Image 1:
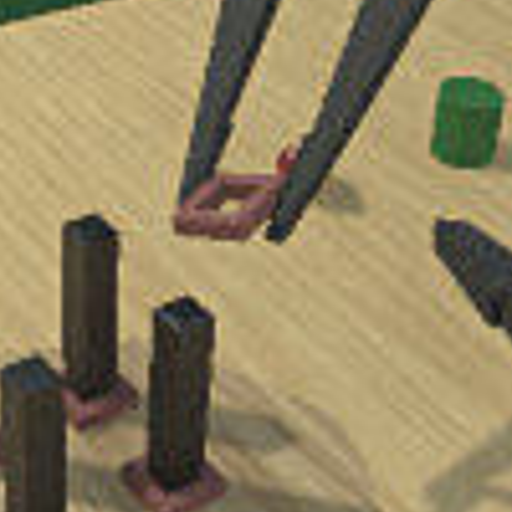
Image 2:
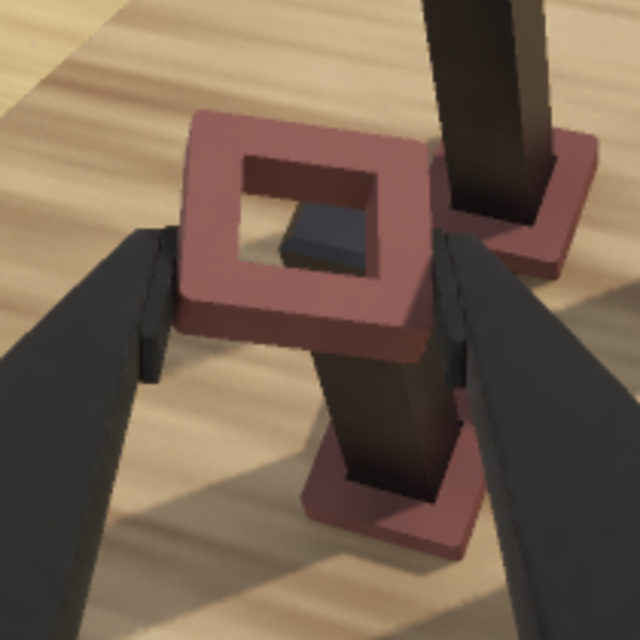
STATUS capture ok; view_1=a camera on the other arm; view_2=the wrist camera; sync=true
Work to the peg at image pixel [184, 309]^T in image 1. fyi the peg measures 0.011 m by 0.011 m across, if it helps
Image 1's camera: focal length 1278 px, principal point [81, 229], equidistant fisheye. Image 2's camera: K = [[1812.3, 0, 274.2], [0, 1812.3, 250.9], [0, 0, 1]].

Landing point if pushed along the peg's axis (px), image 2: [329, 356]
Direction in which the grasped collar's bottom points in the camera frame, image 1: [0.34, 0.83, 0.44]
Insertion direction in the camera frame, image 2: [0.17, 0.53, 0.83]
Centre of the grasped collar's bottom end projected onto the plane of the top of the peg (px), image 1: [228, 278]

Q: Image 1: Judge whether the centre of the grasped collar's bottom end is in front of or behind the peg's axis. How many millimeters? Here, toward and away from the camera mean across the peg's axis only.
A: 13 mm behind

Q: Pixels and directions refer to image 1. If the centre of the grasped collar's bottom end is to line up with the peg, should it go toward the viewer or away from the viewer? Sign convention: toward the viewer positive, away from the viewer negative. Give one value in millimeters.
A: 13
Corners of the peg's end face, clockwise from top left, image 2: [320, 166], [400, 184], [372, 255], [290, 236]

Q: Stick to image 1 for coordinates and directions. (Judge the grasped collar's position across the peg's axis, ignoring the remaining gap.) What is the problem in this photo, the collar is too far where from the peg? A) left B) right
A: B

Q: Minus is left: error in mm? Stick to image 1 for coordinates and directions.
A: 10 mm
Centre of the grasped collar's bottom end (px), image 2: [298, 253]
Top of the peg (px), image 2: [345, 210]
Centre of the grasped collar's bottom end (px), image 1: [233, 215]

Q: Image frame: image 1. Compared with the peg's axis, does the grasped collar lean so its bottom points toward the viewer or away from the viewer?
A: Toward

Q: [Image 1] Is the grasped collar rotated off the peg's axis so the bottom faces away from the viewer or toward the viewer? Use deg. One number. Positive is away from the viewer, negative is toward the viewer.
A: -4.1
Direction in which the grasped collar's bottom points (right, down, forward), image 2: [-0.18, 0.62, 0.76]

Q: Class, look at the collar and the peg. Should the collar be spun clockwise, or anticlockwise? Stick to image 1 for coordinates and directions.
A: clockwise

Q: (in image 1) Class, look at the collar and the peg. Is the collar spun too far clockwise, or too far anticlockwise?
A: anticlockwise

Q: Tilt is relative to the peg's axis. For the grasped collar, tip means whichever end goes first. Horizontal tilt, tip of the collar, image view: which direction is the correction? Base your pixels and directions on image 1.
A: Left

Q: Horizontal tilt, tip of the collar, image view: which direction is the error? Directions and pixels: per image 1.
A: Right
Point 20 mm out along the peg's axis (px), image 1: [188, 240]
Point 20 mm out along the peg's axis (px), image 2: [316, 90]
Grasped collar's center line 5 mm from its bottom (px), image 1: [227, 197]
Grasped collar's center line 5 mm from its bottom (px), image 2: [309, 216]
